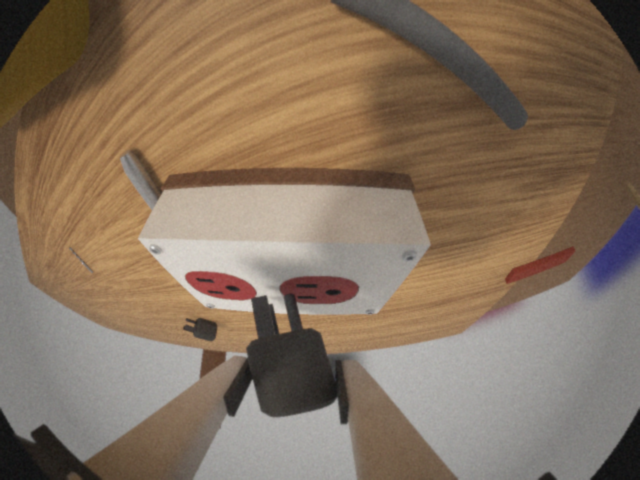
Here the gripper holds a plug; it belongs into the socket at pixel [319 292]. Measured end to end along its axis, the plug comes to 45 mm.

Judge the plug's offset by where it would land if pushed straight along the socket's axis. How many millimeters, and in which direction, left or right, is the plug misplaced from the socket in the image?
18 mm, left
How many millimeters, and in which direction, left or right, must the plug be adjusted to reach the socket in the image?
18 mm, right
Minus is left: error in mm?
-18 mm
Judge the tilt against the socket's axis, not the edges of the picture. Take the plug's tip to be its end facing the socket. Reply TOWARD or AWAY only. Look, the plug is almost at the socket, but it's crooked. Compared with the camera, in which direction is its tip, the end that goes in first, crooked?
TOWARD
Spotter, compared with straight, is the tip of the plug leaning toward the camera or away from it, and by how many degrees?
Toward the camera, 4°
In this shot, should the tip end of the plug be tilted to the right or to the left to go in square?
It should be tilted to the right.
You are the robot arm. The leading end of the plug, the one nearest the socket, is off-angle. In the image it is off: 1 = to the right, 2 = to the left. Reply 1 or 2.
2
